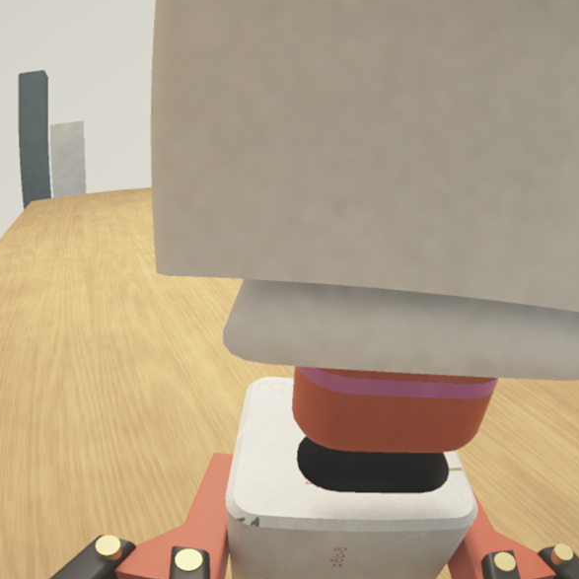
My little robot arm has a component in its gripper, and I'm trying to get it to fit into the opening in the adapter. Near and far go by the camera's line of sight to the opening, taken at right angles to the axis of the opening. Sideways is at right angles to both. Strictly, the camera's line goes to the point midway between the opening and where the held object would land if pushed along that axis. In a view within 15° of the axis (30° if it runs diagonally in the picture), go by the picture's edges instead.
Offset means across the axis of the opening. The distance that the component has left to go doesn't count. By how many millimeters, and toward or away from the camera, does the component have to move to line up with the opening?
7.3 mm away from the camera.
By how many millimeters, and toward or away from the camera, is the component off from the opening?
7.3 mm toward the camera.
